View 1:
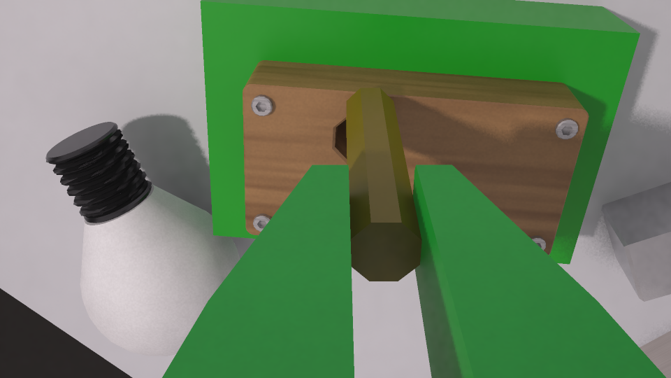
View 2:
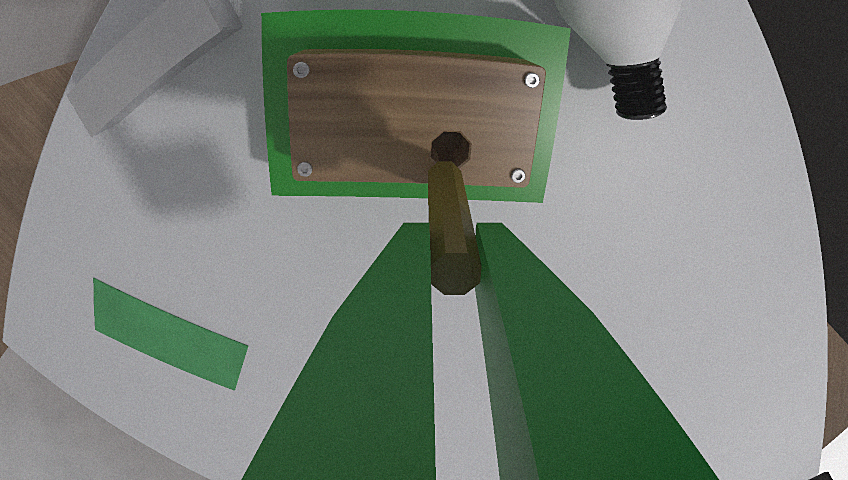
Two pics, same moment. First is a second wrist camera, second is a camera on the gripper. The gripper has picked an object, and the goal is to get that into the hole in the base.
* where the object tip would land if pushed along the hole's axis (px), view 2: (443, 175)
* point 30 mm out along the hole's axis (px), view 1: (357, 194)
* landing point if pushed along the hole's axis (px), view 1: (369, 107)
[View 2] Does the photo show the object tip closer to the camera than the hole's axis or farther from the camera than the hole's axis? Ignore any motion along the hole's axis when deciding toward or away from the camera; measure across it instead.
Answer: farther
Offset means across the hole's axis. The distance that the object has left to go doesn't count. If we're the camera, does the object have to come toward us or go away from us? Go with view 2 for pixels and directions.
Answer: toward us
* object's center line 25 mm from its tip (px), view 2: (447, 205)
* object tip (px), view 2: (444, 177)
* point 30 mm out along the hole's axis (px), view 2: (461, 181)
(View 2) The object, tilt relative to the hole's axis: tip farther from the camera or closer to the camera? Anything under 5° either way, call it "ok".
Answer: ok
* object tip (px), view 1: (369, 110)
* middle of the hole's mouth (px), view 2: (450, 150)
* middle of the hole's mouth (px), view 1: (360, 140)
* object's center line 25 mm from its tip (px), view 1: (374, 152)
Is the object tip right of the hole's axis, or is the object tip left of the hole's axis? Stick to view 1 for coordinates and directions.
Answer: right
